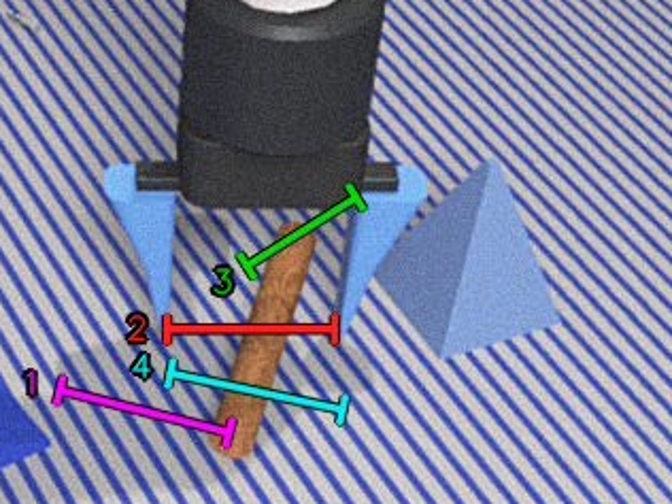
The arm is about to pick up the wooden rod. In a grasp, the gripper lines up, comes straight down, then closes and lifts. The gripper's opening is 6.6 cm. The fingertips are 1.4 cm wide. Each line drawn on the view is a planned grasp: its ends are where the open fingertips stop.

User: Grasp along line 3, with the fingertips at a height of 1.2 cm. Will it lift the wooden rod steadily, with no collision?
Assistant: No.
